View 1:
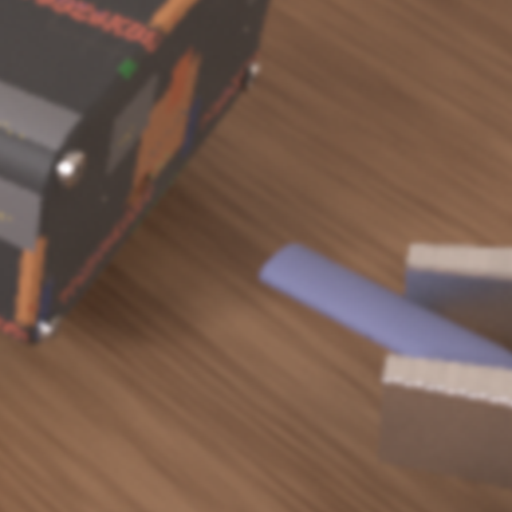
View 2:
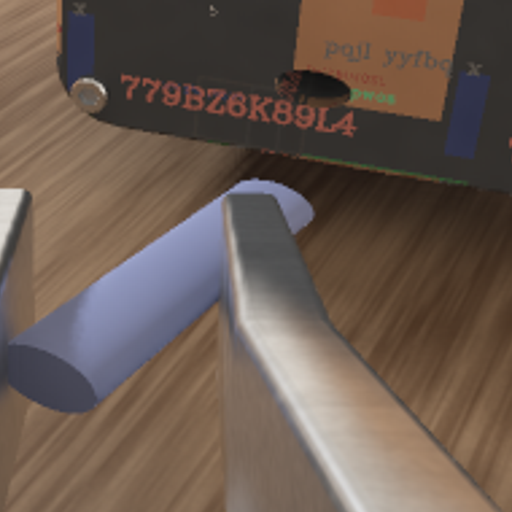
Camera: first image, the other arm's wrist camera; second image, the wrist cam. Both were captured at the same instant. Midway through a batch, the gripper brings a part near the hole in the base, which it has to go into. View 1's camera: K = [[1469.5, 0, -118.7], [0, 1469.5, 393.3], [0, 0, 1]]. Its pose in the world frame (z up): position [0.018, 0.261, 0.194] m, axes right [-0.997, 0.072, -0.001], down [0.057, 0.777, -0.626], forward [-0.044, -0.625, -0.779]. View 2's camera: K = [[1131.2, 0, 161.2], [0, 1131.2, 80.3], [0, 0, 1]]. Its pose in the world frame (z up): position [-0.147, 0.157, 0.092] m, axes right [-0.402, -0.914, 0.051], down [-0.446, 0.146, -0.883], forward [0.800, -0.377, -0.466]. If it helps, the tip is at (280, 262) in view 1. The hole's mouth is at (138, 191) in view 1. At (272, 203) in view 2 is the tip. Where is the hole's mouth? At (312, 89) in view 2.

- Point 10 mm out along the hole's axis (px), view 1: (192, 214)
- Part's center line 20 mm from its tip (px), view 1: (384, 316)
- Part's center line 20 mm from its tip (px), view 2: (188, 267)
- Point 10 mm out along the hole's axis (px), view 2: (302, 125)
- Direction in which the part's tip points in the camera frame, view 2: [0.49, -0.22, 0.85]
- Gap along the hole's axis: 26.3 mm
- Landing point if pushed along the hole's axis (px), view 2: (304, 95)
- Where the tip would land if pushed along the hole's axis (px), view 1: (135, 199)

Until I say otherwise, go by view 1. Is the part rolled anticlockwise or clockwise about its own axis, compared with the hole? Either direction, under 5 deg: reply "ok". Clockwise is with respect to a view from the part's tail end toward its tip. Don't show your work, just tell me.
ok

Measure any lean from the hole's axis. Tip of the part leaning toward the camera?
No

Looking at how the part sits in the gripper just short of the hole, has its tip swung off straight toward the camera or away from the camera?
Its tip has swung 19° away from the camera.

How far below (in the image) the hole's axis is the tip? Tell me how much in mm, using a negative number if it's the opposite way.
1.4

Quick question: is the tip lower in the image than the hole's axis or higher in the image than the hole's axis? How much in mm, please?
Lower, 1.4 mm

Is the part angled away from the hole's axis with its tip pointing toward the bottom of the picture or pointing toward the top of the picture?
Up

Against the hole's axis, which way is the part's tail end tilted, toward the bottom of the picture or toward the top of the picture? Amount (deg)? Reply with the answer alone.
Down, 4 deg

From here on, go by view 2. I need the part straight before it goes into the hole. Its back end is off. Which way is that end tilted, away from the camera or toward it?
Toward the camera.

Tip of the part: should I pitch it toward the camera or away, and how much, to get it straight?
Toward, 8°
